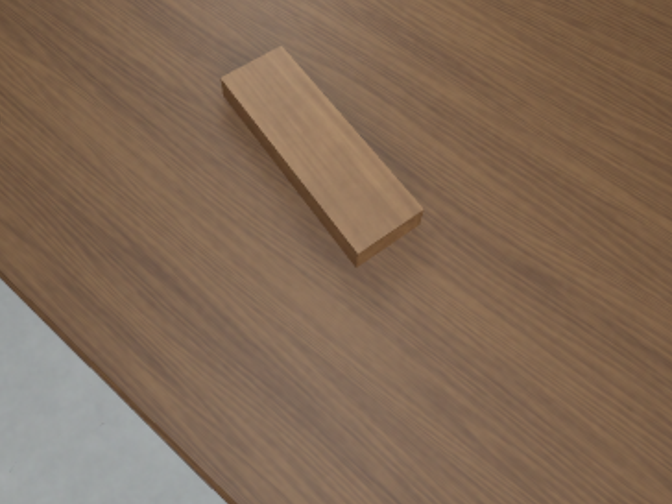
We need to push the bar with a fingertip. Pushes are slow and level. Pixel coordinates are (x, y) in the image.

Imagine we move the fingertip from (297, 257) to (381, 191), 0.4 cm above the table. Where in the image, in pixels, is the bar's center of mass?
(315, 148)

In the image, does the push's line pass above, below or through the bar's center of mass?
Below it

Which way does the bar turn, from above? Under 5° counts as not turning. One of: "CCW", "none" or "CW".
CCW
